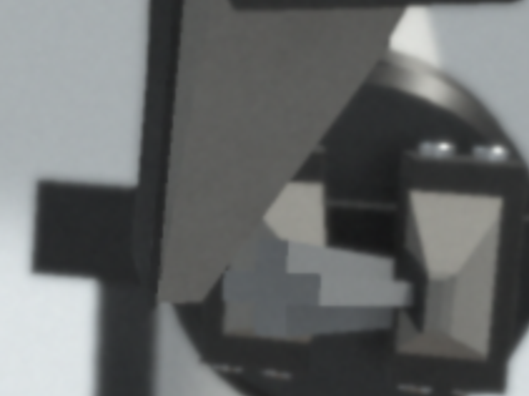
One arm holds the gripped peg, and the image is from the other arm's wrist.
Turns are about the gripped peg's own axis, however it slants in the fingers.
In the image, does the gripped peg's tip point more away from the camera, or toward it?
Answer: Toward
